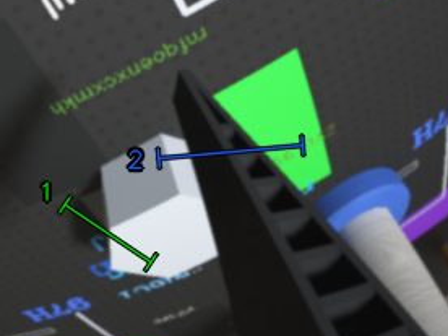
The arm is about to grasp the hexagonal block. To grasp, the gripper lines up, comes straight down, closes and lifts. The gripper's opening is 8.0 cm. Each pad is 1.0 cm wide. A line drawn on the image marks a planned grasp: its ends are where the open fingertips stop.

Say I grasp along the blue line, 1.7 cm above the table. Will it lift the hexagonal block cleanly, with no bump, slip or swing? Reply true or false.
false
